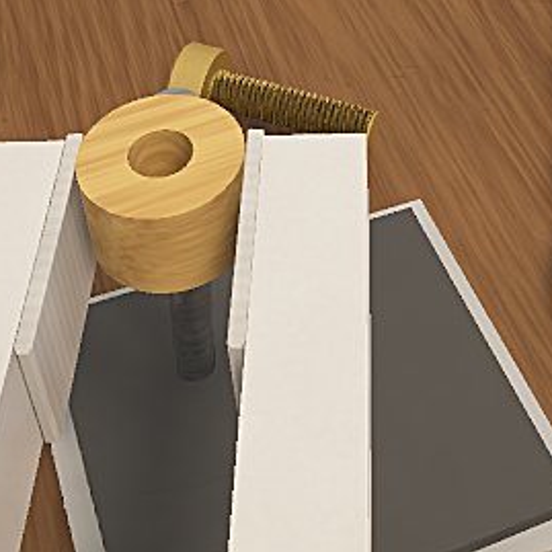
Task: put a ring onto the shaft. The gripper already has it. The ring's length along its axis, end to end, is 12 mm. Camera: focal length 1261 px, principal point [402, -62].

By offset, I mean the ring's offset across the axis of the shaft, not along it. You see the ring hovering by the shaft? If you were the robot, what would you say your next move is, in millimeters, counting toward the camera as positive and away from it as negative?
-26 mm
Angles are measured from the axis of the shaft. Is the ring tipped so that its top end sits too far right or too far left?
left
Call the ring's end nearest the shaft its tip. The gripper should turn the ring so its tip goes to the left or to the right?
So the tip goes to the left.
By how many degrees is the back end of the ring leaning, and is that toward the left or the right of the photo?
3°, toward the left.
